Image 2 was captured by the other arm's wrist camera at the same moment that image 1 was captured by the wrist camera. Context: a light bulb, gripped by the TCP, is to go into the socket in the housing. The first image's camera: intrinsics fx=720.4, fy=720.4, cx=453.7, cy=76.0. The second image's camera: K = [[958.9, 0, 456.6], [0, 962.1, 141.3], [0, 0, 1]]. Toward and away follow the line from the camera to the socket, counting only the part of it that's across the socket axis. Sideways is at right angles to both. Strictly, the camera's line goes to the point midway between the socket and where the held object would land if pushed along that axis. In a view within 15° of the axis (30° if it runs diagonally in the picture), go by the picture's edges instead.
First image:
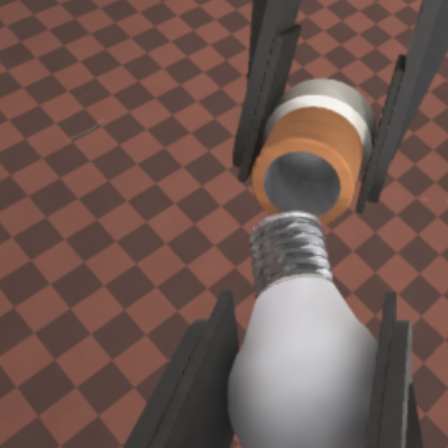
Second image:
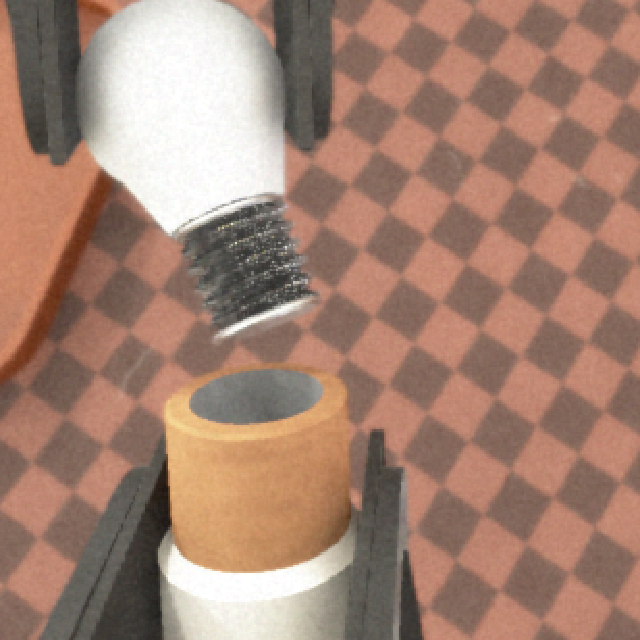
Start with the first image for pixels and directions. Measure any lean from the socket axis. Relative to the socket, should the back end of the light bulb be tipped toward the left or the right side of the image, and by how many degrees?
Toward the left side, 24 degrees

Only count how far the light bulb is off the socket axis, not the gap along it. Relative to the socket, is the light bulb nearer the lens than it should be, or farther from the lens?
Farther

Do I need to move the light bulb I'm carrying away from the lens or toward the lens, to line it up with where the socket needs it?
I need to move it toward the lens.

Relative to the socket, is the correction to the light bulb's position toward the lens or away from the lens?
Toward the lens

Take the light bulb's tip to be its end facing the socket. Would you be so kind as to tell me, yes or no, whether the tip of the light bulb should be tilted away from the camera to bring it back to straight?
Yes

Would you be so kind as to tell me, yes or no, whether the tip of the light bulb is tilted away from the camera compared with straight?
No

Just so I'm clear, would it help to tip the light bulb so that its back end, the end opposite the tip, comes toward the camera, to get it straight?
Yes
